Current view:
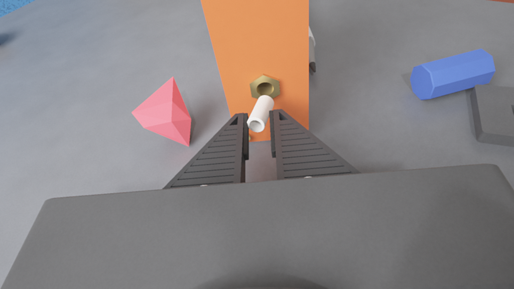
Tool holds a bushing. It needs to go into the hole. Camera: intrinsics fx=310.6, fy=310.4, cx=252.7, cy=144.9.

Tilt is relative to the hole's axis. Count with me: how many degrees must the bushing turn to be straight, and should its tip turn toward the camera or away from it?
8 degrees, toward the camera.
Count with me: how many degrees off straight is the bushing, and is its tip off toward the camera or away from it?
8 degrees, away from the camera.
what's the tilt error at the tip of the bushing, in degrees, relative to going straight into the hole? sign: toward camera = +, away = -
-8°
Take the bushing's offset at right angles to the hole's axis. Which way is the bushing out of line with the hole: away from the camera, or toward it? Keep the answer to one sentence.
It is out of line away from the camera.
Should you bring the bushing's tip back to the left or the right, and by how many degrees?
The left, 16°
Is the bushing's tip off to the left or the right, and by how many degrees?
The right, 16°
